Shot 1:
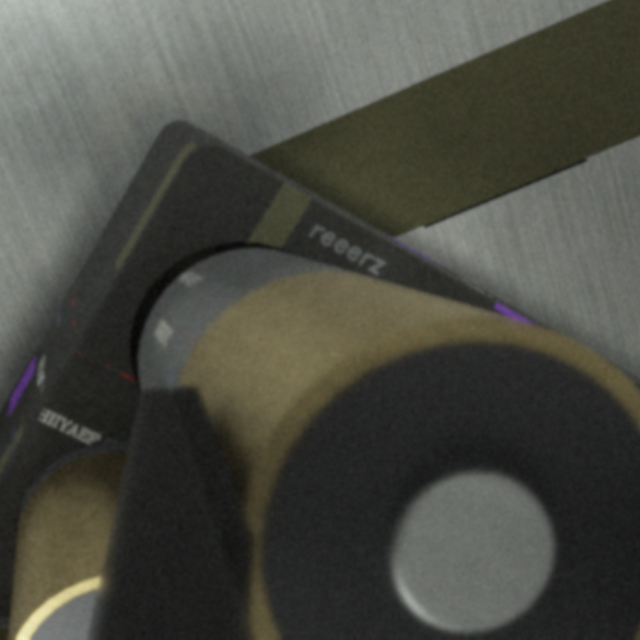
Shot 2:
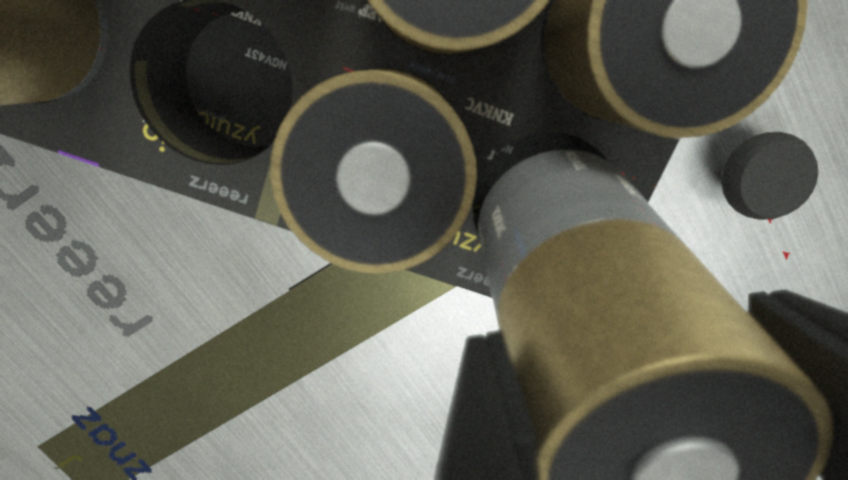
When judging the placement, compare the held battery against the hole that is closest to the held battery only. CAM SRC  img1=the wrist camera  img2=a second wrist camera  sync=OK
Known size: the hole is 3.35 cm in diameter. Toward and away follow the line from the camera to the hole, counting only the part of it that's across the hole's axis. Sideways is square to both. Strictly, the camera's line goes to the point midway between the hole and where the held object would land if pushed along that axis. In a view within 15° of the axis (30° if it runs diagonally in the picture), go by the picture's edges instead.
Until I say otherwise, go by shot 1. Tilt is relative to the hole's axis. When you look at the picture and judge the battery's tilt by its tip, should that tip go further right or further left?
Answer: The tip should go further right.
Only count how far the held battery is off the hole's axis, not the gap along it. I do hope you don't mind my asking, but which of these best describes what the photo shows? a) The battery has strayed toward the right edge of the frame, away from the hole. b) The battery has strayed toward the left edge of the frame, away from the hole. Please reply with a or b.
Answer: a
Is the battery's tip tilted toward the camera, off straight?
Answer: No.
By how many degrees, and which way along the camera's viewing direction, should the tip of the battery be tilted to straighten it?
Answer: 8.6° toward the camera
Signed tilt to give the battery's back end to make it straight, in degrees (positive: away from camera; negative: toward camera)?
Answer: +8.6°
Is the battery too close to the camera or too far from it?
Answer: Too close
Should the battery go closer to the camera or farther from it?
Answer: Farther
